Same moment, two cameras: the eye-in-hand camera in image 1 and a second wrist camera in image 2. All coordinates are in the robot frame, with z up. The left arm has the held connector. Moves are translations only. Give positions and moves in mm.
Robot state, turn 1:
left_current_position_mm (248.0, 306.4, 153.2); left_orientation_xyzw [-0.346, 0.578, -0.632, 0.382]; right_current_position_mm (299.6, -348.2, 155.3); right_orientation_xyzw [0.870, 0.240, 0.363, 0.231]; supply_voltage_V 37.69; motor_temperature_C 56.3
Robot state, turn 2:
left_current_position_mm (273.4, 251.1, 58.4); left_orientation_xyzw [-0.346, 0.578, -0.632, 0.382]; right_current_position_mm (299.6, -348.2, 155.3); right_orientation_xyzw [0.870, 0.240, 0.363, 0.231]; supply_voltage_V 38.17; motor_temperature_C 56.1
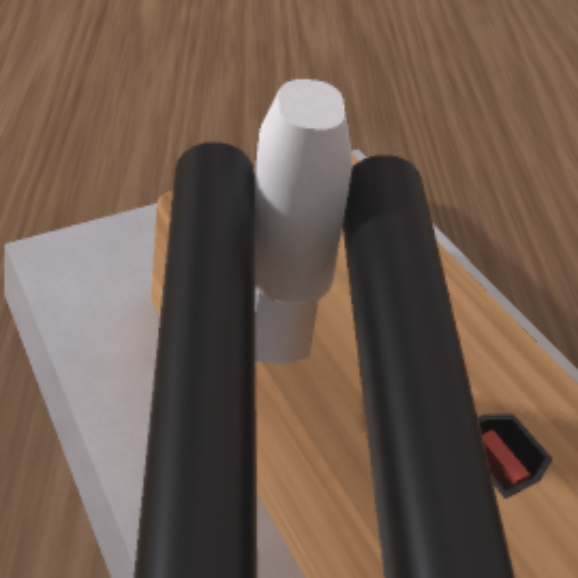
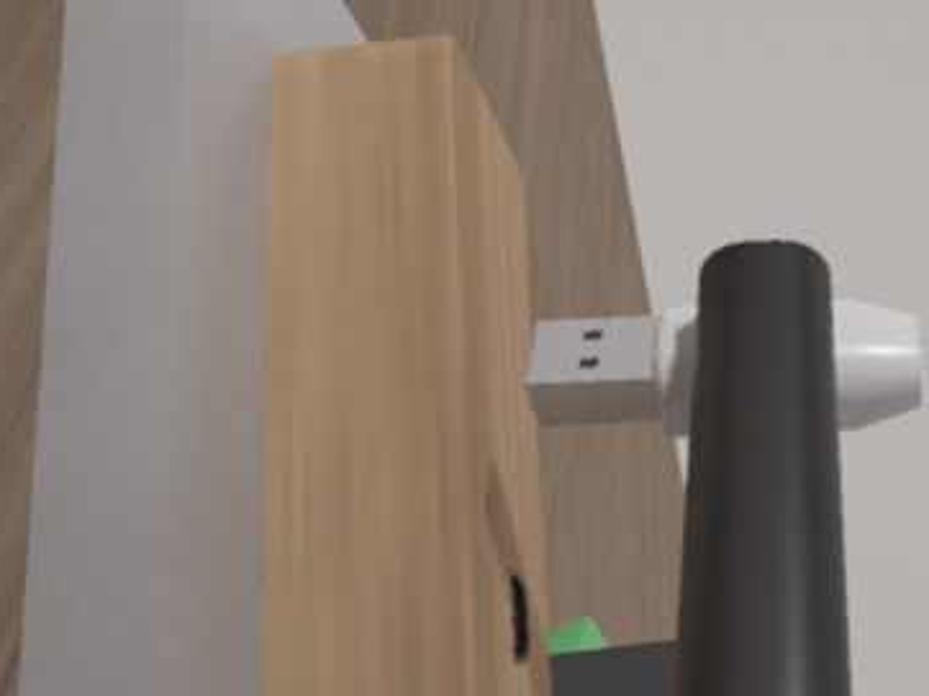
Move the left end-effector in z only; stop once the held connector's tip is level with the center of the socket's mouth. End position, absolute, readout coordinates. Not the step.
(273.4, 251.1, 51.4)
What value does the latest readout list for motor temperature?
56.1 C
